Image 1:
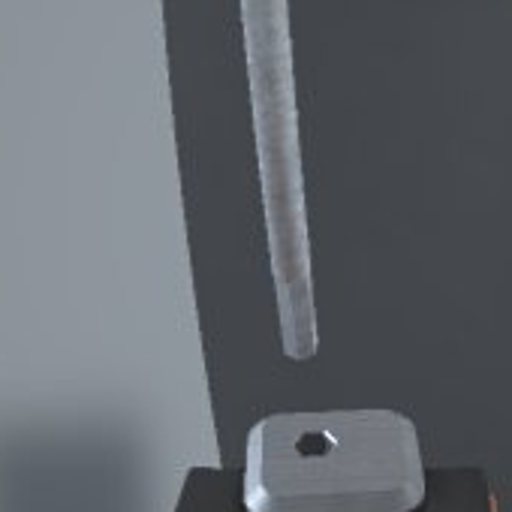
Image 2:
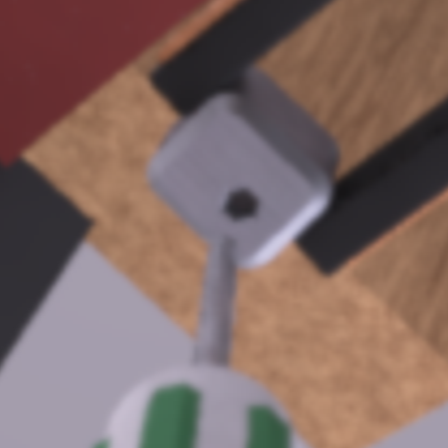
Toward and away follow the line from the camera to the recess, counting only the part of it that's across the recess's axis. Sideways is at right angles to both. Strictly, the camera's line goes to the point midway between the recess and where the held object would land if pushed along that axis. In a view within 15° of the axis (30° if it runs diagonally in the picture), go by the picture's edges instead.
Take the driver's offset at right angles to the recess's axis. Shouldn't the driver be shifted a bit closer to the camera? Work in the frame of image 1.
Yes
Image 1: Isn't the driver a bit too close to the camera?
No
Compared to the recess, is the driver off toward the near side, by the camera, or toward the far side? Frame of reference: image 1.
Toward the far side, 1.2 mm.
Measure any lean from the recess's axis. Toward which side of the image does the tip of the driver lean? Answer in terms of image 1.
Right
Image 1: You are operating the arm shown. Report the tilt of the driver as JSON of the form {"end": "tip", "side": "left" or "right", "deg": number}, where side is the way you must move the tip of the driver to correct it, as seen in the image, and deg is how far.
{"end": "tip", "side": "left", "deg": 2.3}
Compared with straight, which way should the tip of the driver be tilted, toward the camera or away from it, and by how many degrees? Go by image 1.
Toward the camera, 7.2°
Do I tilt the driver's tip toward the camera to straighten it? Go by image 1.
Yes.
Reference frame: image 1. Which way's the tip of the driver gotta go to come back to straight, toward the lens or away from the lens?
Toward
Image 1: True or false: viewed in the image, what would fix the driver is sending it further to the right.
True
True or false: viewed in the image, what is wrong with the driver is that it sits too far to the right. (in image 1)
False
